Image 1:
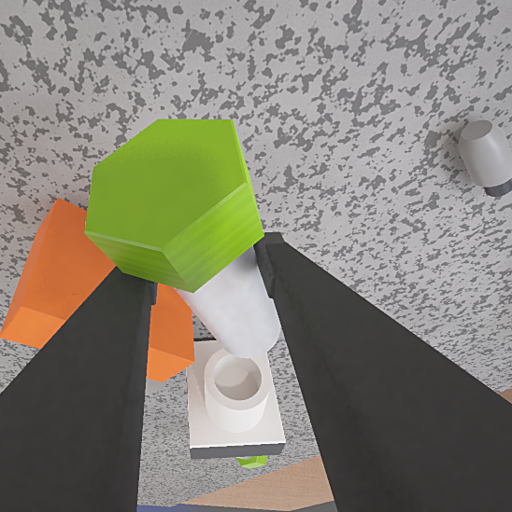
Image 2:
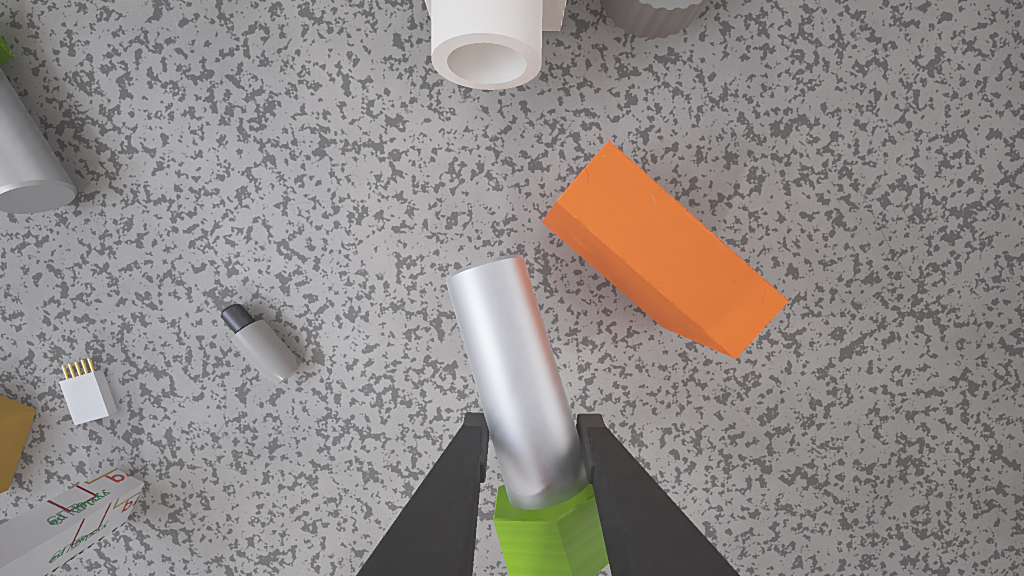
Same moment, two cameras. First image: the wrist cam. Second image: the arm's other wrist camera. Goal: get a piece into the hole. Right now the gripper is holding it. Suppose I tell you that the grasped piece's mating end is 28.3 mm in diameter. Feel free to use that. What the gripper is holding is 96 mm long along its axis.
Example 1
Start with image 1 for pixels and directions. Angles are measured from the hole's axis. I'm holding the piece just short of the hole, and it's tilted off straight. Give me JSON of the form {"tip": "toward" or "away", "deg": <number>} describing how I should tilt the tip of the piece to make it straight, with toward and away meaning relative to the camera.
{"tip": "toward", "deg": 12}
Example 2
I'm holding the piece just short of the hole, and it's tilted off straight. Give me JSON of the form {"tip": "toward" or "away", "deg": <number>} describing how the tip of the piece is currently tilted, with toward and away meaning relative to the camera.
{"tip": "away", "deg": 12}
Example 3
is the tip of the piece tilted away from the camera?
yes
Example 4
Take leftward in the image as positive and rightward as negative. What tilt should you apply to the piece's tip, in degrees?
15°
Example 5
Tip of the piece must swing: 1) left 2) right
1
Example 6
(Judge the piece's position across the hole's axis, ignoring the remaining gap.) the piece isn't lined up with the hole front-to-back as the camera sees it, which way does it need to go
back, away from the camera
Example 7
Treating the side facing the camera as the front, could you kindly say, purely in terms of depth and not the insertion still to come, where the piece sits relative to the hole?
In front of it
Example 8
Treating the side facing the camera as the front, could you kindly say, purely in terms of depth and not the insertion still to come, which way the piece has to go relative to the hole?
Toward the back
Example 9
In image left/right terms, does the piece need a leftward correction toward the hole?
Yes
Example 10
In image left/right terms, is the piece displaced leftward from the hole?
No
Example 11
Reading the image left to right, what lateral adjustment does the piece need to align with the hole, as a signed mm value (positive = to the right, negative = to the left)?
-2.4 mm
